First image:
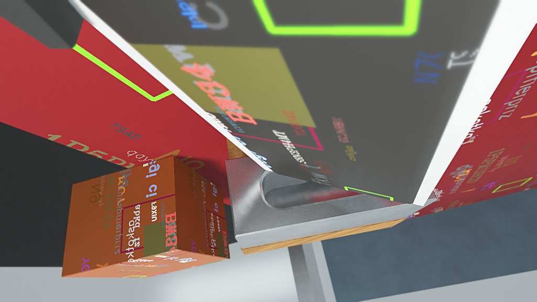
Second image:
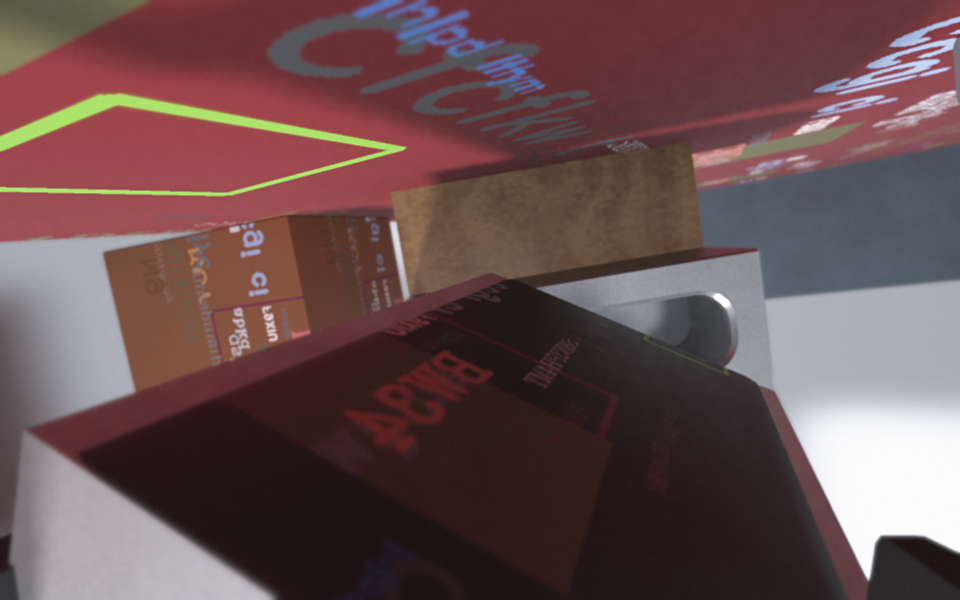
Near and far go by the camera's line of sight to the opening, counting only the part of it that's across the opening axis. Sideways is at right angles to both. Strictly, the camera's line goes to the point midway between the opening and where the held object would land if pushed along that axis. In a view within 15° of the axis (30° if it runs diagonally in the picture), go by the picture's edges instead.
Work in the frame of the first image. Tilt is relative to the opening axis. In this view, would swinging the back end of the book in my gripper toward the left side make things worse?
Yes
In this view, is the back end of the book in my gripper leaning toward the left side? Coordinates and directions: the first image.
Yes
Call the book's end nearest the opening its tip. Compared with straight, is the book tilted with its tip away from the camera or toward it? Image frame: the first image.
It's tilted with its tip away from the camera.
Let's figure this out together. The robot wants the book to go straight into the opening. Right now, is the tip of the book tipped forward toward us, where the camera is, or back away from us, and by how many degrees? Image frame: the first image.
Back away from us, 14 degrees.
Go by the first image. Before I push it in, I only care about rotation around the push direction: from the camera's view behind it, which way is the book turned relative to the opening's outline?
Clockwise
